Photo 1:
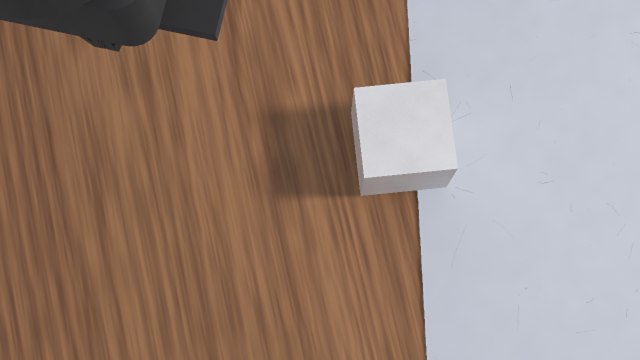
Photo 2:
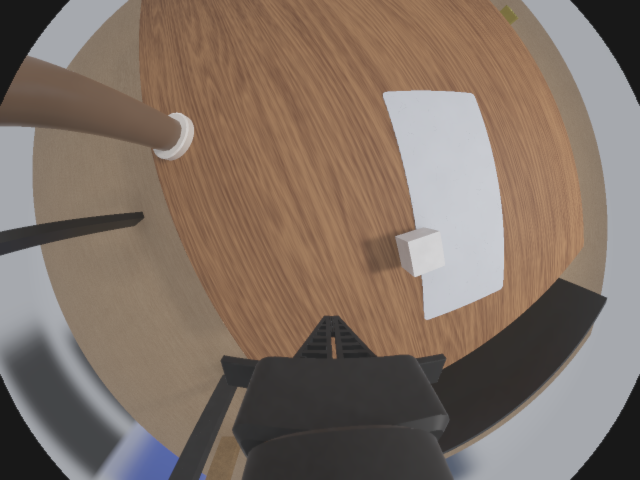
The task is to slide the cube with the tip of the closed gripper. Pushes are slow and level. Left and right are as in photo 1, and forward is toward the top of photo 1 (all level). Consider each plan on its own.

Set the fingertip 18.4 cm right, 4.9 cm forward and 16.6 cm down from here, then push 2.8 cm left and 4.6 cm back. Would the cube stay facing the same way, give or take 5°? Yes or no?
No

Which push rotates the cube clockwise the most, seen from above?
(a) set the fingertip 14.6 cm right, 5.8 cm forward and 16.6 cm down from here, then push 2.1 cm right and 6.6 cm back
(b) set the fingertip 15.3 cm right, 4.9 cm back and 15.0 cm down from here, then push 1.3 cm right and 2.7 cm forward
(a)

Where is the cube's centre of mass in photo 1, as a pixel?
(401, 139)

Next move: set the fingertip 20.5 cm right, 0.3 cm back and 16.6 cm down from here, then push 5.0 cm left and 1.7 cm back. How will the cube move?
It slides, and turns clockwise by about 25° (seen from above).

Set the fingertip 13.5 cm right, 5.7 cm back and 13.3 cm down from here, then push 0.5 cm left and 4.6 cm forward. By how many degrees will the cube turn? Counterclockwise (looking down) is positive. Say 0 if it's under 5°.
-30

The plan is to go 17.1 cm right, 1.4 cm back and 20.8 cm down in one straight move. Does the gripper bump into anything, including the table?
Yes.

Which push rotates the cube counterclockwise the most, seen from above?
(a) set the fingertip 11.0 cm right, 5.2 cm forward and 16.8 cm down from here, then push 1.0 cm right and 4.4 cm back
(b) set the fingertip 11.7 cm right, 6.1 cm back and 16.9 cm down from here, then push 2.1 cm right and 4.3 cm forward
(a)

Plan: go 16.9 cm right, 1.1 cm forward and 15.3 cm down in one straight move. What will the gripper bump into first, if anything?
The cube
